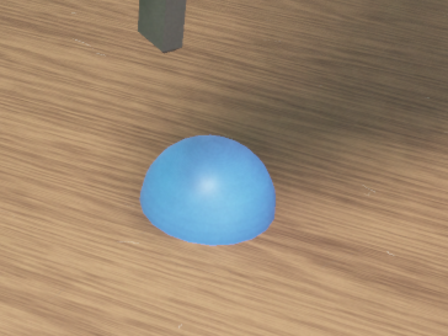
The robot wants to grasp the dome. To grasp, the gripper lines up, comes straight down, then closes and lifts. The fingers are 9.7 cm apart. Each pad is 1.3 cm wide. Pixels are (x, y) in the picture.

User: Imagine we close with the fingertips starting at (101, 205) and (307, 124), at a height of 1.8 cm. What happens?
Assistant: It slips out of the fingers as they lift.
